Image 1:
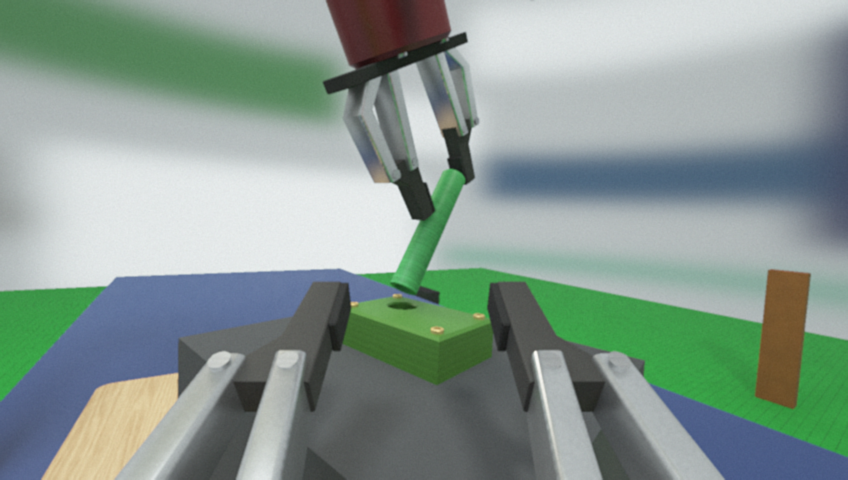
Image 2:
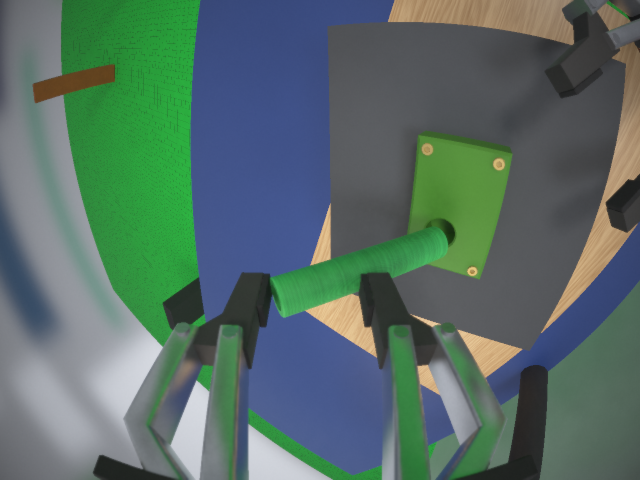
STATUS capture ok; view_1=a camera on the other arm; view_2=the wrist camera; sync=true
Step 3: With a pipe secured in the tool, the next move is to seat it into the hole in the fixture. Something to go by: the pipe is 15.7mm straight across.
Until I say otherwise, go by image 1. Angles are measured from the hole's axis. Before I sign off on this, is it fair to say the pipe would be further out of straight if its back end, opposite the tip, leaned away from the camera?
Yes
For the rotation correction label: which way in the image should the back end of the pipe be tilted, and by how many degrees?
Left, 21°
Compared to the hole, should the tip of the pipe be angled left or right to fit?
Right.
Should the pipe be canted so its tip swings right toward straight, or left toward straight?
Right
